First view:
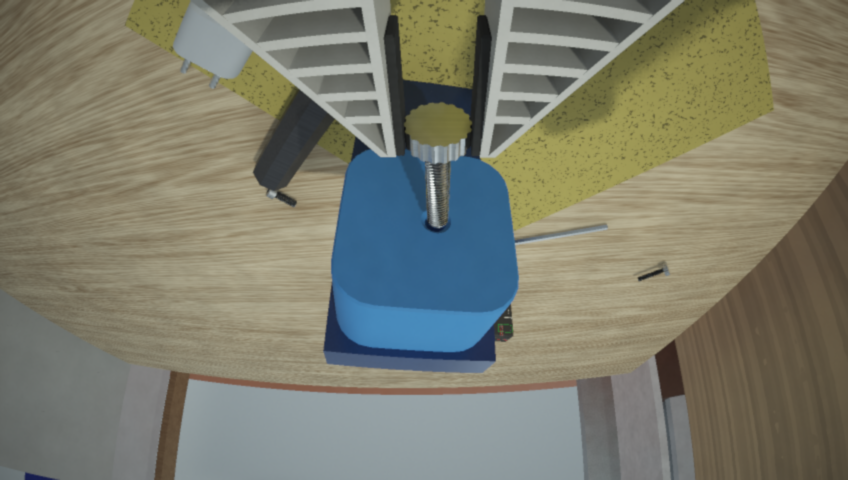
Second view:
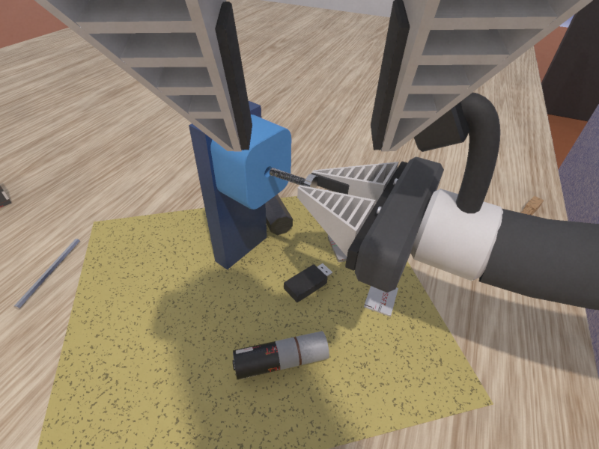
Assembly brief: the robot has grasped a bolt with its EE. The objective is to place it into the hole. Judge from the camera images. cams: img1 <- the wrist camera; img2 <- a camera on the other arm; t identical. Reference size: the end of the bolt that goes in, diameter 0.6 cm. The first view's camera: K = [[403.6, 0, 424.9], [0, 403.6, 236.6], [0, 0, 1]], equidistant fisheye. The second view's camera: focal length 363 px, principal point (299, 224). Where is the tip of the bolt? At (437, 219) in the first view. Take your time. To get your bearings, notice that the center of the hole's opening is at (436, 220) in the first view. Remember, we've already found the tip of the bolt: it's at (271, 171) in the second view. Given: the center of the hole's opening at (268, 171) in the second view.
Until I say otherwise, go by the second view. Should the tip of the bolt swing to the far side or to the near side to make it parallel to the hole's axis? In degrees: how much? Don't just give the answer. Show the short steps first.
Tip at (271, 171)
30 mm back along its center line: (307, 183)
If it were straight, that would be at (303, 187)
The difference has a component of 2.4 px to the far side
At about 0.66 px/mm, that's 2.4 / 0.66 = 3.6 mm
Its rear end leans asin(3.6 / 30) = 7° that way, so its tip points to the near side
Answer: 7 degrees to the far side

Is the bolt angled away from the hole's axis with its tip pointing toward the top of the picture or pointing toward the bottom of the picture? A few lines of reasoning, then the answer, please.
Tip at (271, 171)
30 mm back along its center line: (307, 183)
If it were straight, that would be at (303, 187)
The difference has a component of 5.1 px toward the top of the picture
At about 1.42 px/mm, that's 5.1 / 1.42 = 3.6 mm
Its rear end leans asin(3.6 / 30) = 7° that way, so its tip points toward the bottom of the picture
Answer: Down

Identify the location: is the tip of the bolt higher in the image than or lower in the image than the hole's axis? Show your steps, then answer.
Tip at (271, 171), hole at (268, 171)
Gap along the axis ≈ 2.8 mm
Pushed straight in, it lands at (268, 169)
Its miss has a component of 1.7 px toward the top of the picture
Scale that way ≈ 1.35 px/mm
Offset = 1.7 / 1.35 = 1.3 mm
Answer: Higher

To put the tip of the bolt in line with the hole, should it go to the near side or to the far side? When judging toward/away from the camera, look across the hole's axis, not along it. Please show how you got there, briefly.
The second view: tip at (271, 171), hole at (268, 171)
The first view: tip at (437, 219), hole at (436, 220)
Let g be the gap along the axis, d the offset away from the second view's camera, and s the offset downward in the second view
s ≈ -1.3 mm
In the second view it looks 1.7 mm out along the axis: 0.83 g + 0.56 d = 1.7
In the first view it looks 0.4 mm across the axis (right is positive): -0.87 d + 0.49 s = 0.4
Solving: g = 2.9 mm, d = -1.2 mm
Answer: Far side
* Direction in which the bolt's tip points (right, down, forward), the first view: [0.02, 0.54, 0.84]
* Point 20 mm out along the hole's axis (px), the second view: (289, 182)
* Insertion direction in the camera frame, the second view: [-0.79, -0.44, 0.43]
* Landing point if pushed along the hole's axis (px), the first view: (435, 225)
